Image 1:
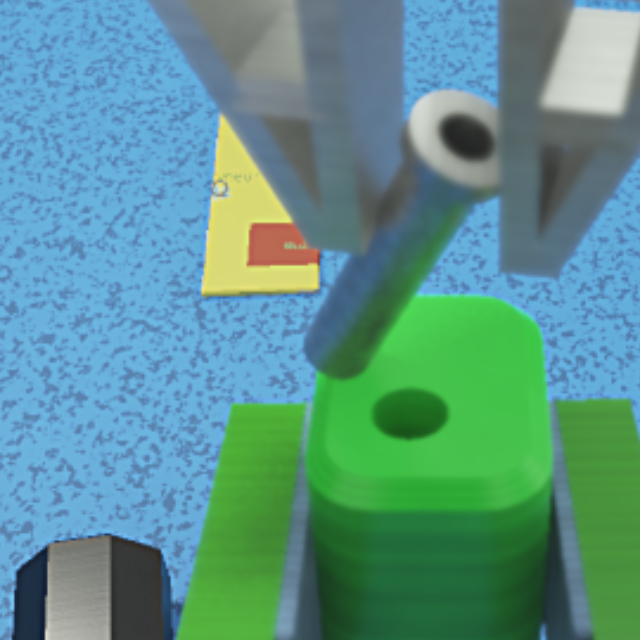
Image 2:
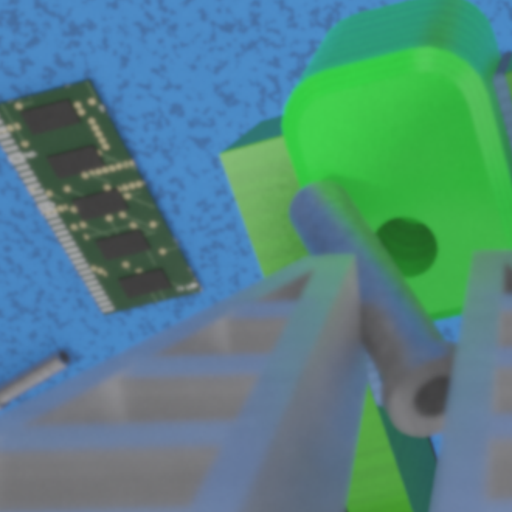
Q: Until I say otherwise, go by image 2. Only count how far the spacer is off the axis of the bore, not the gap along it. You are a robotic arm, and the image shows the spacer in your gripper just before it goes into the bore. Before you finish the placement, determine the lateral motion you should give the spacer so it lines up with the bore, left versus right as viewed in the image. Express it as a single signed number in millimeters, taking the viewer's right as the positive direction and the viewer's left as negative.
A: +8.8 mm
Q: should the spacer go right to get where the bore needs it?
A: yes
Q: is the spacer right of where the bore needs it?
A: no
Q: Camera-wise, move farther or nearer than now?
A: Farther
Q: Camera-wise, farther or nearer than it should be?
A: Nearer
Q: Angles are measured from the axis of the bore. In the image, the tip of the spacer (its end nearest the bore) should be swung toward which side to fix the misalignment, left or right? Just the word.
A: right
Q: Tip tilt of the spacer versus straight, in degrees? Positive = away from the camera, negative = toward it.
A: -3°
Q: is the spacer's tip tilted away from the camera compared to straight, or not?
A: no
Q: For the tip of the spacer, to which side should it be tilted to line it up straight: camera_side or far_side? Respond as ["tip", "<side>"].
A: ["tip", "far_side"]
